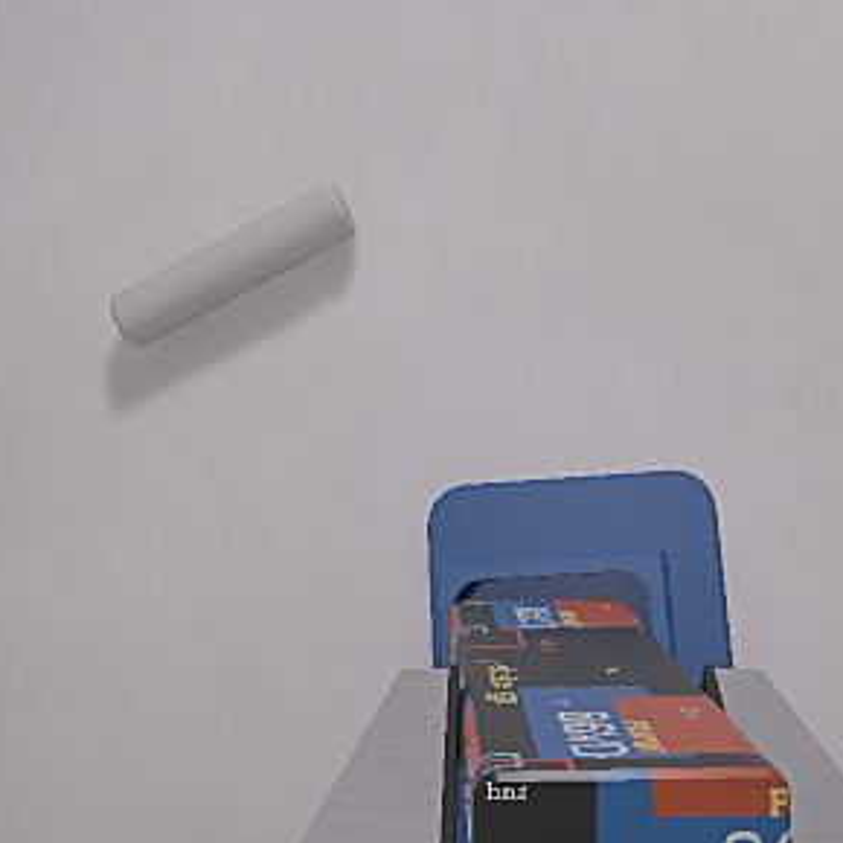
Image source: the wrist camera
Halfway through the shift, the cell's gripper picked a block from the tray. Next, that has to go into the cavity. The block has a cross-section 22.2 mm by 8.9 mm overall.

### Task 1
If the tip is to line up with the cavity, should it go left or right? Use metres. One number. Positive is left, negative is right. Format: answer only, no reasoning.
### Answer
-0.001
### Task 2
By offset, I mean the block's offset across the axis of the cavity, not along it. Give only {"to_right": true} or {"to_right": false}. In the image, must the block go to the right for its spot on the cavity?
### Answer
{"to_right": true}
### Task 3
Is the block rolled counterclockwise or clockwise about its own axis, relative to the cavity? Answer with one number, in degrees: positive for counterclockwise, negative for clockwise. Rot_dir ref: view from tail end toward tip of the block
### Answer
-4
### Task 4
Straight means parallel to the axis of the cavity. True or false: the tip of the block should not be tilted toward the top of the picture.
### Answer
True
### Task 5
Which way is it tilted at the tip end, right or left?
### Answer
left
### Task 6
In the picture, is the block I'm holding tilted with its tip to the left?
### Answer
Yes
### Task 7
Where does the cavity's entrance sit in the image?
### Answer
(552, 625)
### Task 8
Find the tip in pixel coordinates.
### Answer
(539, 636)
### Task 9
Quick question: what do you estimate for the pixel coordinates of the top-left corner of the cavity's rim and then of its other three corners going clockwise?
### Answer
(452, 581), (647, 569), (656, 672), (456, 682)
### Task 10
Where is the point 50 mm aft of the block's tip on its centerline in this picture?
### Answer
(591, 747)
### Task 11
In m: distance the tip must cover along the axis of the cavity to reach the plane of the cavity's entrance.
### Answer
Hard to tell from nearly end-on: probably 0.000 to 0.018 m. A look from the side would settle it.
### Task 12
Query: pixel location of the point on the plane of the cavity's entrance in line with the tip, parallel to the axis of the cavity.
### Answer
(546, 633)
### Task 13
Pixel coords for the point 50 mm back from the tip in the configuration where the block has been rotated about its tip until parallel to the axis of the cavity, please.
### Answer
(473, 659)
